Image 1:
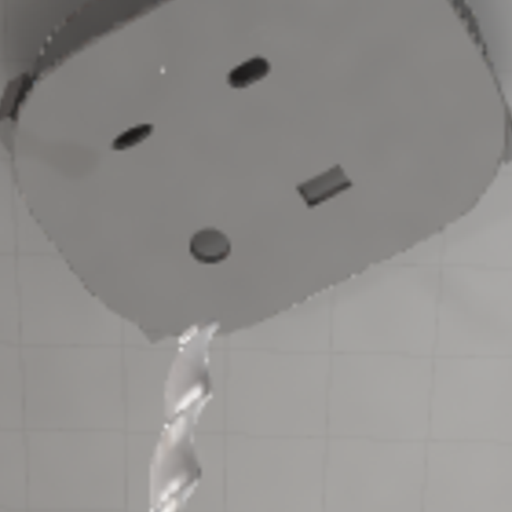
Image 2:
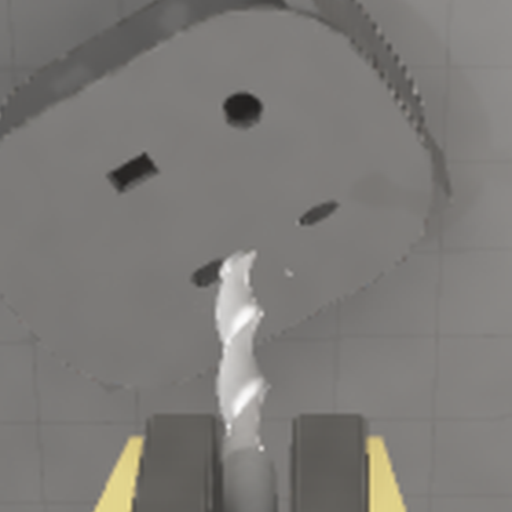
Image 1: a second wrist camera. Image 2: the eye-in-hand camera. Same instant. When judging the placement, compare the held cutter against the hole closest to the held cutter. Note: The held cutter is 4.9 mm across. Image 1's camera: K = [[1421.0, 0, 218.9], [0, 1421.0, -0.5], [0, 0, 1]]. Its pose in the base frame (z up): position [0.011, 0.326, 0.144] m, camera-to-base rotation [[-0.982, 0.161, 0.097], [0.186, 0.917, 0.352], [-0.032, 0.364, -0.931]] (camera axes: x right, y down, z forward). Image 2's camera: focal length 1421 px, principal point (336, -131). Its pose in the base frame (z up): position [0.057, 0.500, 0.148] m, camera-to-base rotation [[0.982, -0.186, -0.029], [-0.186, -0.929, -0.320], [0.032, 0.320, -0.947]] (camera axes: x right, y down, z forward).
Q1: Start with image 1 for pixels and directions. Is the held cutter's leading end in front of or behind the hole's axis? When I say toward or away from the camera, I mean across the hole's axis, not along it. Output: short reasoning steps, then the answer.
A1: Image 1: leading end at (199, 332), hole at (209, 246)
Image 2: leading end at (237, 263), hole at (242, 110)
Let g be the gap along the axis, d the offset away from image 1's camera, and s the offset to the right in image 1
s ≈ -0.5 mm
In image 1 it looks 9.2 mm out along the axis: 0.52 g + 0.85 d = 9.2
In image 2 it looks 16.6 mm out along the axis: 0.48 g - 0.88 d + 0.01 s = 16.6
Solving: g = 25.7 mm, d = -4.9 mm
So: in front

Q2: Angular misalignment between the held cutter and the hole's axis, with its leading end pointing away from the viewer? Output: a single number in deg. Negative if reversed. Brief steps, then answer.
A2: Leading end at (199, 332)
20 mm back along its center line: (177, 462)
If it were straight, that would be at (189, 455)
The difference has a component of 8.2 px away from the viewer
At about 8.59 px/mm, that's 8.2 / 8.59 = 1.0 mm
Its back end leans asin(1.0 / 20) = 3° that way, so its leading end points toward the viewer
So: -3
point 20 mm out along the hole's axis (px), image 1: (203, 339)
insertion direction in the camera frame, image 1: [0.03, -0.36, 0.93]
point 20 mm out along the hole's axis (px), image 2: (237, 196)
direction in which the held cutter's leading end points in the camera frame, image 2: [-0.09, -0.28, 0.96]
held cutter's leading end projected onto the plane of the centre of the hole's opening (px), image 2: (244, 145)
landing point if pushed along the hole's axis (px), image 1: (208, 211)
